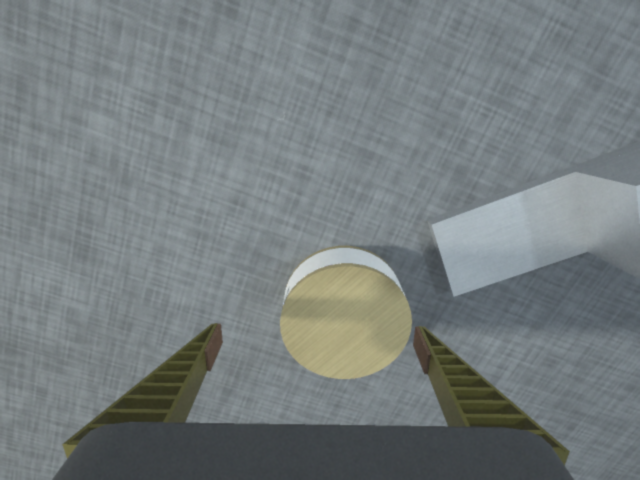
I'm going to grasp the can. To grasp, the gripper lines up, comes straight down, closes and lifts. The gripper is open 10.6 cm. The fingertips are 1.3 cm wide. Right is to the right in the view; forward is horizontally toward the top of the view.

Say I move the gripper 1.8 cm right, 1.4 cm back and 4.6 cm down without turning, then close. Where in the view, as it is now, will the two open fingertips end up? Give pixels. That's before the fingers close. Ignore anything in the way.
[268, 310] and [421, 312]

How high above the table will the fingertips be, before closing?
1.8 cm

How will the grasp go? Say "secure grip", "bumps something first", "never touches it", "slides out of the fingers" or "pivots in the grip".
secure grip

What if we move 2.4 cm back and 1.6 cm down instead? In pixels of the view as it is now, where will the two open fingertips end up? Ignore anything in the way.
[233, 349] and [403, 352]

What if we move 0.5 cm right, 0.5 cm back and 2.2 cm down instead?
[240, 319] and [412, 321]
